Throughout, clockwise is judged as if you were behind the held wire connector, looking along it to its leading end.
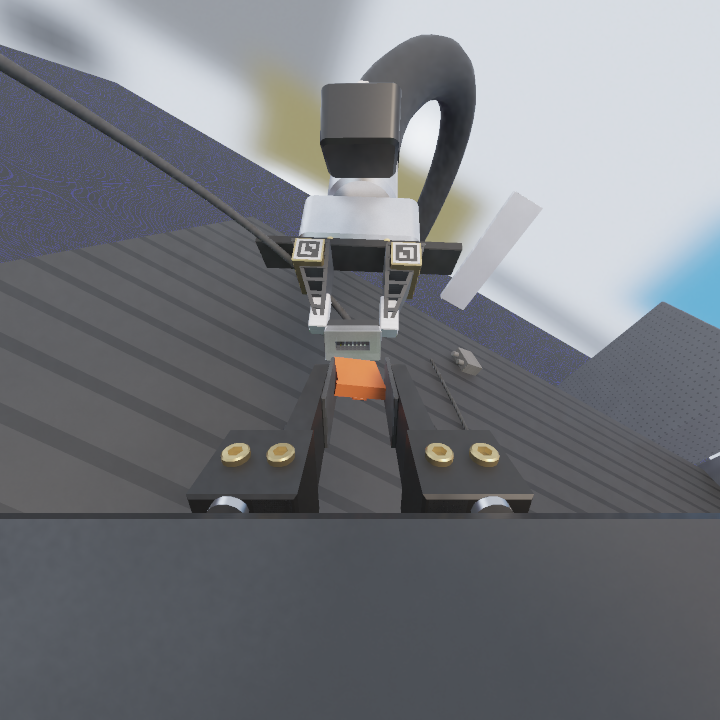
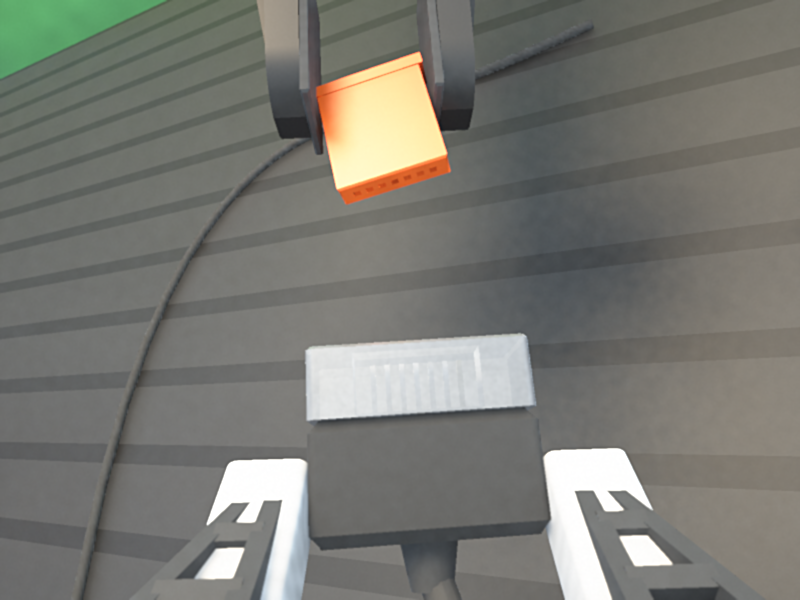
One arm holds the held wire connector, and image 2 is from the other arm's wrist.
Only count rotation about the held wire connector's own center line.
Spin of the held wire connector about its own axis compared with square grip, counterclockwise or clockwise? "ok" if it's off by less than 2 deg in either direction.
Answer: clockwise
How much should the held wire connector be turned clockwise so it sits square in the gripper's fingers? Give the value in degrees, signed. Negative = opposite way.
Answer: -12
